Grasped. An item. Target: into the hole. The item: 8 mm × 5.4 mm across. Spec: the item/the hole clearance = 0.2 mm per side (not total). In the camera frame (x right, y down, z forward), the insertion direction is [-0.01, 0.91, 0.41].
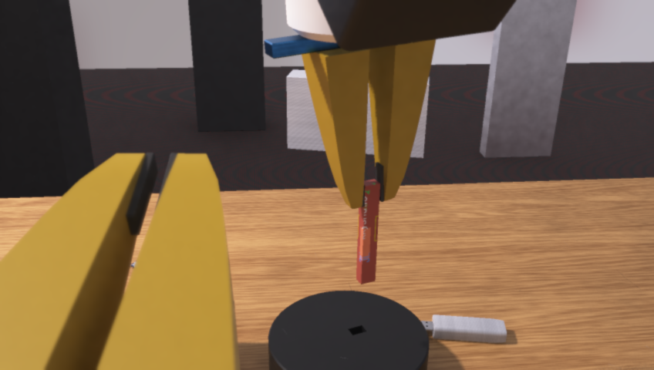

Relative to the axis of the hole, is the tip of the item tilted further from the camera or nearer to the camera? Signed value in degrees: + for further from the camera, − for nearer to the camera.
0
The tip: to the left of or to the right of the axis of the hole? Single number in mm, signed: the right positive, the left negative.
3
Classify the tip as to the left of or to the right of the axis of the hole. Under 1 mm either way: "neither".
right
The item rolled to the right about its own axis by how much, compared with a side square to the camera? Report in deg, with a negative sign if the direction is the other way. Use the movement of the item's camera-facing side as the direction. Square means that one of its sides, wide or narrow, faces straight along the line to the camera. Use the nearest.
29
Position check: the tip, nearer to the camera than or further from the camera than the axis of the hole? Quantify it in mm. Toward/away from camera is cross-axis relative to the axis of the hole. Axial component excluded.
9 mm nearer
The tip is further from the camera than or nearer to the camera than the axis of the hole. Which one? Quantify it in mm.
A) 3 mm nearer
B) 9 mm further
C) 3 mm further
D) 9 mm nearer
D
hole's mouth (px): [357, 330]
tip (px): [365, 280]
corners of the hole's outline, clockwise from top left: [347, 329], [361, 325], [366, 331], [352, 335]
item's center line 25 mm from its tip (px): [367, 236]
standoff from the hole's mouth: 37 mm
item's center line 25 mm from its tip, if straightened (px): [367, 236]
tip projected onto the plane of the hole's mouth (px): [362, 341]
